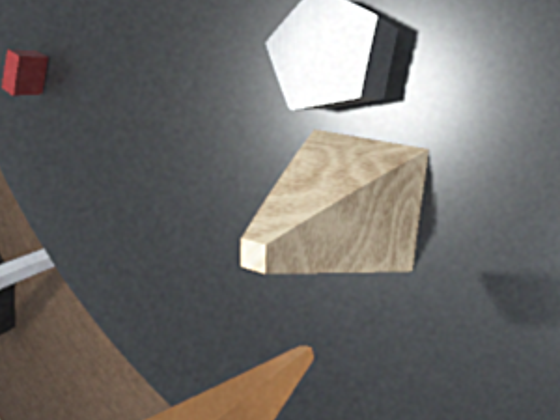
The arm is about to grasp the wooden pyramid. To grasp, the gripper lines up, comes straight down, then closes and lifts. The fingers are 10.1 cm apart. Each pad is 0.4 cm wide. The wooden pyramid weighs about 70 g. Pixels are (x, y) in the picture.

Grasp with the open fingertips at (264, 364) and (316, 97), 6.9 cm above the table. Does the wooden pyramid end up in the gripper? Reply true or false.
true
